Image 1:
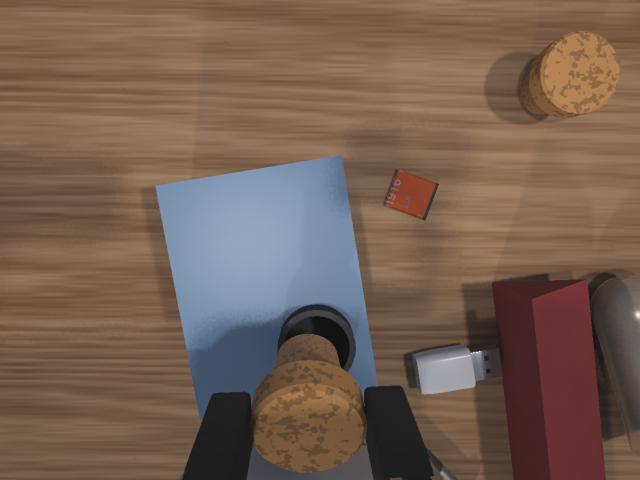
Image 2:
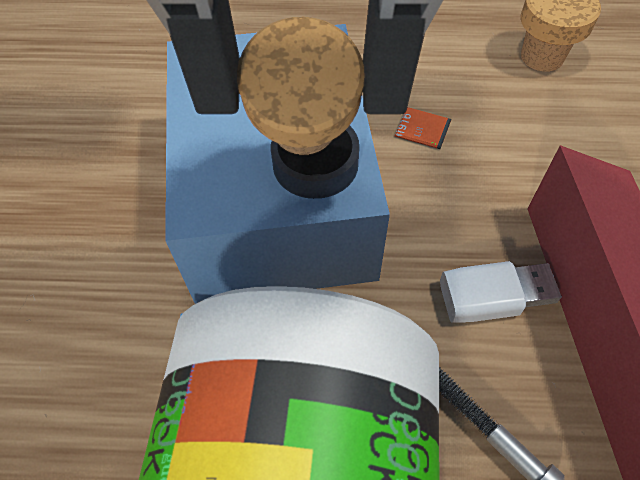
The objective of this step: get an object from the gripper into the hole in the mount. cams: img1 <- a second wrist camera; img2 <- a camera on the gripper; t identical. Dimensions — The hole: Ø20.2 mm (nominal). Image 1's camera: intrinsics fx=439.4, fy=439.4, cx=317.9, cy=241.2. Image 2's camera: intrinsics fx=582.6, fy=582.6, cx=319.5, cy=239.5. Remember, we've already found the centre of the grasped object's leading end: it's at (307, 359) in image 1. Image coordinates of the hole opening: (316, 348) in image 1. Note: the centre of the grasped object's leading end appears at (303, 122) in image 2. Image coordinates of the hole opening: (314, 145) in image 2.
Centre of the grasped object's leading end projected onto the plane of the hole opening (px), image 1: (308, 349)
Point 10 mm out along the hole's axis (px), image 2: (314, 119)
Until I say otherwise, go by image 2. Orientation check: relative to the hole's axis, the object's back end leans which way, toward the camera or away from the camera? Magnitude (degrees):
Toward, 19°
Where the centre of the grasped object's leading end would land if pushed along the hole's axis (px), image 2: (305, 145)
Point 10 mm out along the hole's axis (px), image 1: (316, 359)
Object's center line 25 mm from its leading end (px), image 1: (308, 428)
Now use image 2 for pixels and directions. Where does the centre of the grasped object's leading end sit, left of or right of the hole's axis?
Left
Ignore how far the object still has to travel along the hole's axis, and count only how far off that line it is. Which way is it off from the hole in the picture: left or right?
Left
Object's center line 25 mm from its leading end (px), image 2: (300, 75)
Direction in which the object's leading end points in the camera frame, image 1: [-0.03, -0.39, 0.92]
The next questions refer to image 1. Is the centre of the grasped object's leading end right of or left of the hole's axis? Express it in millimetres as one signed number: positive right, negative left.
-2.6
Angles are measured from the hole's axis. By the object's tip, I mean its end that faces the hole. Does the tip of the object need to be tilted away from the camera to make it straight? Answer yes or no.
yes
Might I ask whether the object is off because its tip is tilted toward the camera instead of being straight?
Yes
